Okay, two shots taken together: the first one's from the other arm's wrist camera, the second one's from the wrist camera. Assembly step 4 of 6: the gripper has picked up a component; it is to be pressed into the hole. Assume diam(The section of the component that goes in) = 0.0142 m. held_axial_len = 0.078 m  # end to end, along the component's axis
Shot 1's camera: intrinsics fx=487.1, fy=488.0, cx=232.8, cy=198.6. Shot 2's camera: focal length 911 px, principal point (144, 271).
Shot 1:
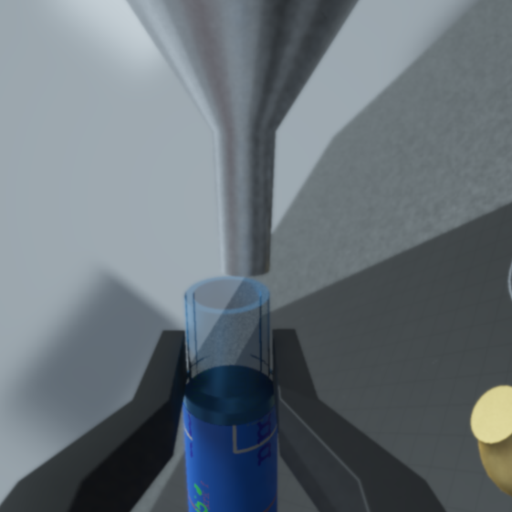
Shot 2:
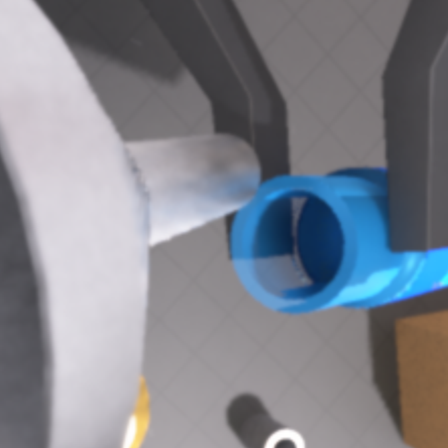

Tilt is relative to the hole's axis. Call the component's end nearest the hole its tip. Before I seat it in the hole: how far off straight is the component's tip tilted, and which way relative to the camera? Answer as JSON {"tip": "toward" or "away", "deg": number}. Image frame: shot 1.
{"tip": "toward", "deg": 8}

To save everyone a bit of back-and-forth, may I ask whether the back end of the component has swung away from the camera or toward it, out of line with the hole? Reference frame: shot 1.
Away

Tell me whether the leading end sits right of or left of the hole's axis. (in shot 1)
Right

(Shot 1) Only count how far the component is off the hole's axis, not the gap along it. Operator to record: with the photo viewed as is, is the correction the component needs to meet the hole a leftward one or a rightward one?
Leftward

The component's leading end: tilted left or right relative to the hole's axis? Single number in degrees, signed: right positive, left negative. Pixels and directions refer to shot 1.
-1

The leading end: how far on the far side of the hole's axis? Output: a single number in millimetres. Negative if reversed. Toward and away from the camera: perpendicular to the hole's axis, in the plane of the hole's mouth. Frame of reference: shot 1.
-11.6

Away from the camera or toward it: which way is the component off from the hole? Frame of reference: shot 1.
toward
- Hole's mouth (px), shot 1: (227, 293)
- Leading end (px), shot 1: (244, 269)
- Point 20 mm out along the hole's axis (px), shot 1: (224, 218)
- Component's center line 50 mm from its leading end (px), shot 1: (243, 42)
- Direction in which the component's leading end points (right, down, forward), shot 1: [0.01, 0.99, 0.12]
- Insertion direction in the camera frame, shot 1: [0.02, 0.97, 0.25]
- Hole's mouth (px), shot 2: (291, 244)
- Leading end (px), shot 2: (226, 172)
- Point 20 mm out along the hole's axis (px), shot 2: (229, 251)
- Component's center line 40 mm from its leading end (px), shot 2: (55, 214)
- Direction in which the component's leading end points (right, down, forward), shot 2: [0.56, -0.21, 0.81]
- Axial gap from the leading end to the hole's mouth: 11.2 mm
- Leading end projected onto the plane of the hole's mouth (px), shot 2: (260, 173)
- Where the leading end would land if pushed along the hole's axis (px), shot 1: (245, 314)

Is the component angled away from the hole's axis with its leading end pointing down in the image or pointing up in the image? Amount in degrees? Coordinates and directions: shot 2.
Up, 8°
